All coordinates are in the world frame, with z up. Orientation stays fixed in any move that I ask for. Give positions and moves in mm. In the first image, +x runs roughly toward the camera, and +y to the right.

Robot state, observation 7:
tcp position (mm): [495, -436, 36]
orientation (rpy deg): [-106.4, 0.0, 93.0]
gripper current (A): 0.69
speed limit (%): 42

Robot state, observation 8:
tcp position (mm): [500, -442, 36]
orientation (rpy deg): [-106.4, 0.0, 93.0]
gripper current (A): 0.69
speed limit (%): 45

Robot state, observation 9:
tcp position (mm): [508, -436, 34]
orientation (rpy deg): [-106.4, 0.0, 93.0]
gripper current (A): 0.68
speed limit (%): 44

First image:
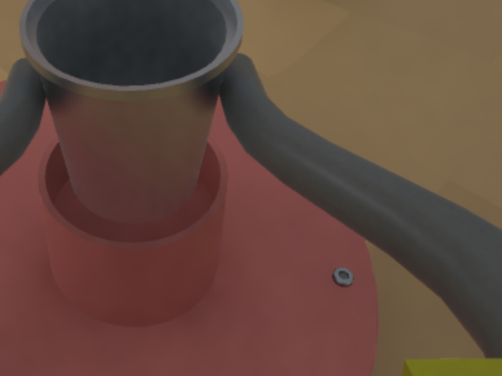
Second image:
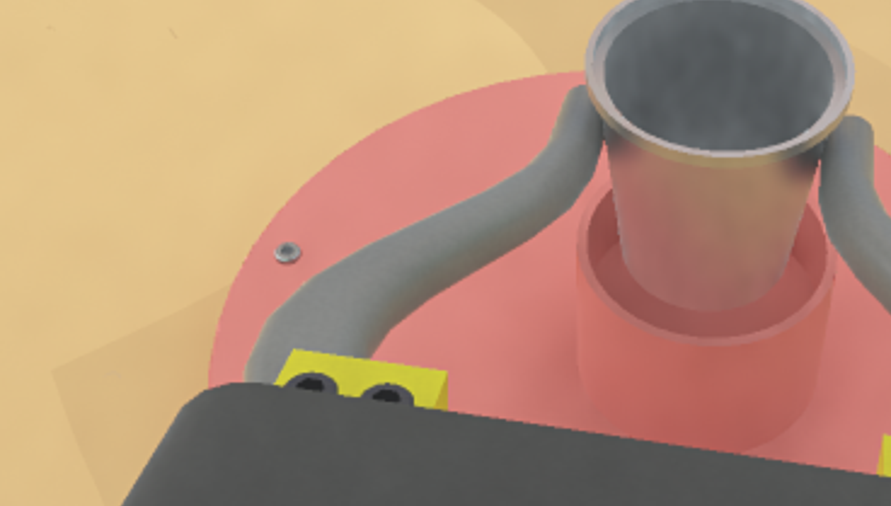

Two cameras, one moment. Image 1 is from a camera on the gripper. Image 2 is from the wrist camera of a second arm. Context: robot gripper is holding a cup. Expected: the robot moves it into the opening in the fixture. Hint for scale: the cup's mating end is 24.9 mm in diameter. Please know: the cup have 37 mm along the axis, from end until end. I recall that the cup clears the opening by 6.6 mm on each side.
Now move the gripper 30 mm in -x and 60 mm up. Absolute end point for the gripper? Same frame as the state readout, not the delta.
[478, -436, 94]
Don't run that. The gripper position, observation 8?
[500, -442, 36]
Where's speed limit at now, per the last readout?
44%
